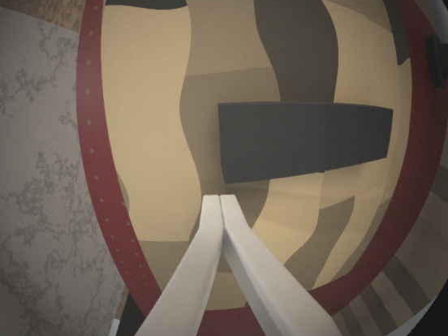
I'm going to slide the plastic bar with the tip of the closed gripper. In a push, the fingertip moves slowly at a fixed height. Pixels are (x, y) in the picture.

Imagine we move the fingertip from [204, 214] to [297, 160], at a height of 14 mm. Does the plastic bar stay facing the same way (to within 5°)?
No.
